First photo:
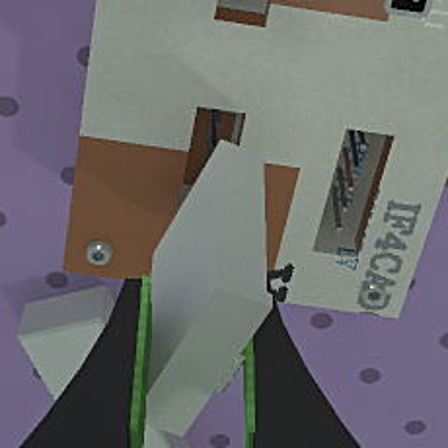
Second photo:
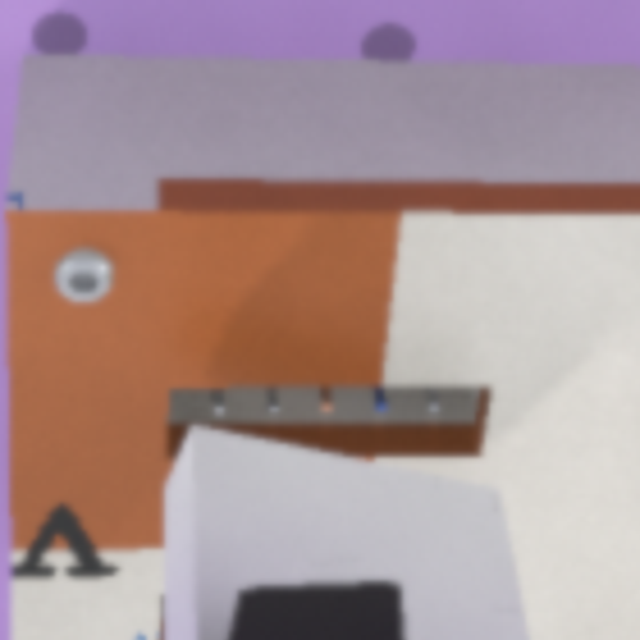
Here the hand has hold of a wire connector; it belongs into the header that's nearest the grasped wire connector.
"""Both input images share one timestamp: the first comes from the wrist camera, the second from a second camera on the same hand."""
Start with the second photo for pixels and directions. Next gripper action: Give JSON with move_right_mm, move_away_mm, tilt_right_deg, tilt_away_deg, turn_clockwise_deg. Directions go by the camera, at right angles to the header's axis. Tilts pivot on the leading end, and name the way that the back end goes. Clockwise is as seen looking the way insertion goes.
{"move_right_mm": 0.1, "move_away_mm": 0.0, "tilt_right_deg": 0, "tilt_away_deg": 0, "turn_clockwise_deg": -16}

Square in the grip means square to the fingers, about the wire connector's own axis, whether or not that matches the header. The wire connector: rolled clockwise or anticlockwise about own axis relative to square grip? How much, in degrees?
clockwise, 25°
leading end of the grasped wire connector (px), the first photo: (206, 204)
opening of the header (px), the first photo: (208, 174)
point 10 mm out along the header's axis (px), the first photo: (206, 220)
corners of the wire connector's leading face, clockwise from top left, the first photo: (221, 137), (263, 154), (193, 266), (153, 251)
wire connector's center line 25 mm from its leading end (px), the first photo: (200, 343)
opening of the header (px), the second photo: (328, 422)
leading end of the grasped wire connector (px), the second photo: (333, 486)
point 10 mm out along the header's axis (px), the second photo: (339, 522)
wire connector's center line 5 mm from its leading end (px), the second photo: (338, 538)
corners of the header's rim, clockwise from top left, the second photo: (169, 387), (492, 386), (481, 456), (166, 458)
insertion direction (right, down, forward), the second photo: [-0.09, -0.51, 0.85]
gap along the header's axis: 6.5 mm
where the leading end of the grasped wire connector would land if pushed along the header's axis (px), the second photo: (327, 422)
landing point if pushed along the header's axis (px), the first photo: (208, 175)
